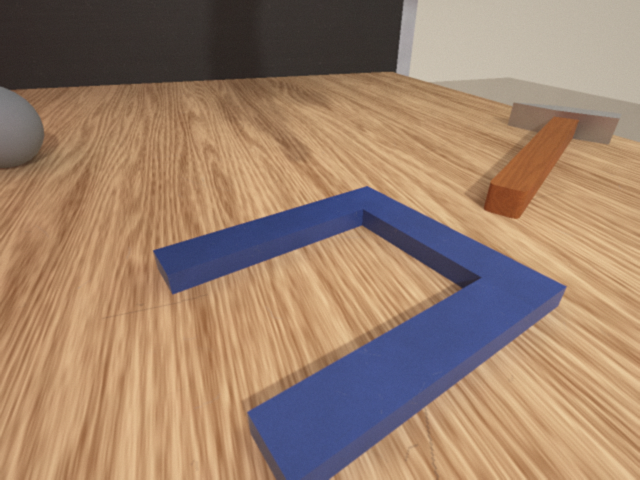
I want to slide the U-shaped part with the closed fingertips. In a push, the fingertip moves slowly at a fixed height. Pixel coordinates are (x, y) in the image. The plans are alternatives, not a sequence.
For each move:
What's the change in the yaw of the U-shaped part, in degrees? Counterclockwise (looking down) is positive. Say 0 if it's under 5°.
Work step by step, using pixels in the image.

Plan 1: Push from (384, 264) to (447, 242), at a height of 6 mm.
Center of mass: (366, 267)
Looking along the push, its line passes 2 mm right of the center of mass.
That leaves almost no lever to turn it.
Answer: 0

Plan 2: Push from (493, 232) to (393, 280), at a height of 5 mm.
Center of mass: (366, 267)
Looking along the push, its line passes 15 mm left of the center of mass.
Pushing on the left turns it clockwise.
Answer: -17
